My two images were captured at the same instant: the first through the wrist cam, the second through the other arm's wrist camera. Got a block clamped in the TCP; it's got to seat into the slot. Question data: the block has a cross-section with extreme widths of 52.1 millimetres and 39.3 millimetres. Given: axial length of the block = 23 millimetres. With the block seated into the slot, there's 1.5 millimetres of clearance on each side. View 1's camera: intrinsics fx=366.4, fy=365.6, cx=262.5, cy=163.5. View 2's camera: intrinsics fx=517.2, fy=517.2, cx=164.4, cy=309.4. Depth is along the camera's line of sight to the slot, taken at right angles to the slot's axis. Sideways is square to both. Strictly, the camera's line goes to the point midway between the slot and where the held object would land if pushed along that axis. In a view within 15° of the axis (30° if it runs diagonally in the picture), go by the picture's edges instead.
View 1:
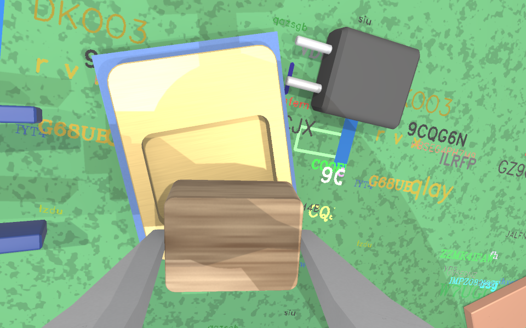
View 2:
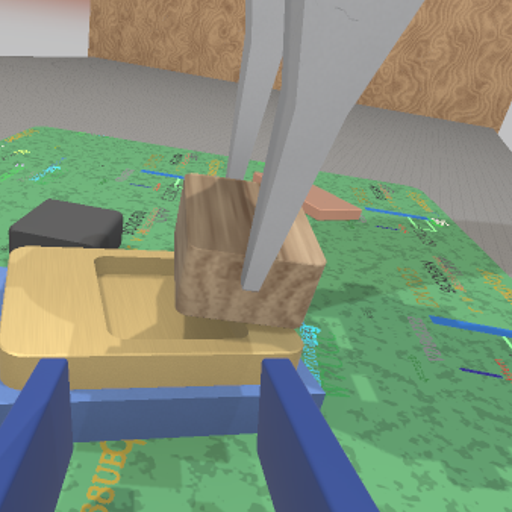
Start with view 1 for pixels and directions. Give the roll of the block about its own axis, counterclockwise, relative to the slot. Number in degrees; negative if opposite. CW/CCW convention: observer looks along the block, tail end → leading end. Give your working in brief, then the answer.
Across its leading end, its midline runs from (172, 222) to (290, 222)
Matched to the slot, that would run from (173, 232) to (290, 212)
So it's rolled about 11° clockwise
Answer: -11

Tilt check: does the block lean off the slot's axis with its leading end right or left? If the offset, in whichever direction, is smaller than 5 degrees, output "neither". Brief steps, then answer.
Leading end at (232, 222)
20 mm back along its center line: (233, 243)
If it were straight, that would be at (240, 242)
The difference has a component of 6.9 px left
At about 2.58 px/mm, that's 6.9 / 2.58 = 2.7 mm
Its tail end leans asin(2.7 / 20) = 8° that way, so its leading end points right
Answer: Right

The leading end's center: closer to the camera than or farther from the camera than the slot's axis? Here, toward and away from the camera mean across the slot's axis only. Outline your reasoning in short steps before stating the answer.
View 1: leading end at (232, 222), slot at (214, 171)
View 2: leading end at (231, 274), slot at (164, 292)
Let g be the gap along the axis, d the offset away from view 1's camera, and s the offset to the right in view 1
s ≈ -1.4 mm
In view 1 it looks 24.1 mm out along the axis: 0.28 g + 0.96 d + 0.02 s = 24.1
In view 2 it looks 9.2 mm out along the axis: 0.89 g + 0.21 d + 0.41 s = 9.2
Solving: g = 5.4 mm, d = 23.6 mm
Answer: Farther
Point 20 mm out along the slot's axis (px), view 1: (220, 184)
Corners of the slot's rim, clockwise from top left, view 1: (138, 135), (267, 113), (280, 201), (160, 228)
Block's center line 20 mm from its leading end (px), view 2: (246, 221)
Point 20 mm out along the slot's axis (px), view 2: (172, 235)
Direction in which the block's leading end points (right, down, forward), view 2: [-0.15, 0.79, 0.60]
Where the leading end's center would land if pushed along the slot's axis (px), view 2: (228, 289)
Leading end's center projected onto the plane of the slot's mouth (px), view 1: (230, 217)
